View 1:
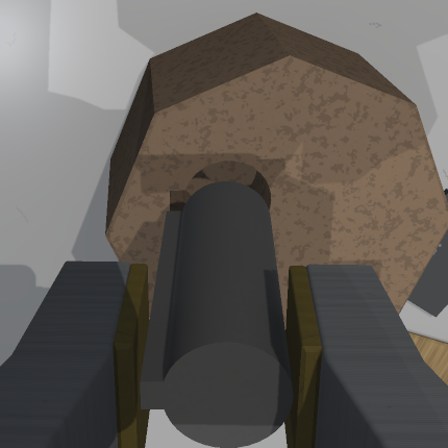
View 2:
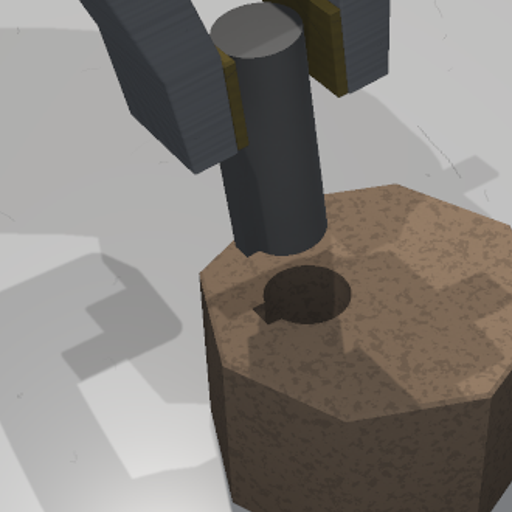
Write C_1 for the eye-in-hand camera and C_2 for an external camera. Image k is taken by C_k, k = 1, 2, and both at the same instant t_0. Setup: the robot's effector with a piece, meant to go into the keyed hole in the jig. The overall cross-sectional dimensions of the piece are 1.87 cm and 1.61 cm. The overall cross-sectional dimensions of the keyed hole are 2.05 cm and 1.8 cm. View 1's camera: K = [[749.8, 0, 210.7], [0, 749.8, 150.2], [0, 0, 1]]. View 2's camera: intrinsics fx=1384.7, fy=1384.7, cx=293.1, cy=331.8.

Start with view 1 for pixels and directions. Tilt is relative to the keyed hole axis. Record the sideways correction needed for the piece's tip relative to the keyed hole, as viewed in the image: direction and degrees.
Left, 6°
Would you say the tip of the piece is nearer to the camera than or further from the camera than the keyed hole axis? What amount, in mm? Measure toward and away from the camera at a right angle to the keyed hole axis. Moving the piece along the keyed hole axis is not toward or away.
4 mm nearer
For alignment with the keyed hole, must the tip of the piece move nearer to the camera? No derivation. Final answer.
no
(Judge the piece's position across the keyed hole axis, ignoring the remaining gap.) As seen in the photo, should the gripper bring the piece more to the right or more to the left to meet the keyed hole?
It should bring it more to the right.
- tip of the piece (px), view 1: (225, 222)
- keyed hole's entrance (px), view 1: (227, 202)
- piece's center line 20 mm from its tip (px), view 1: (226, 281)
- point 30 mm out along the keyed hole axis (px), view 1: (248, 280)
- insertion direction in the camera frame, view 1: [-0.10, -0.37, 0.92]
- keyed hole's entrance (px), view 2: (307, 294)
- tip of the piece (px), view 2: (286, 227)
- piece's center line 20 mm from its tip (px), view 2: (274, 148)
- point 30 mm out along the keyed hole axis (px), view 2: (305, 175)
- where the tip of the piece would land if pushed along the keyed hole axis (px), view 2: (288, 288)
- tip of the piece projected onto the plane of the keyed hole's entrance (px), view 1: (216, 185)
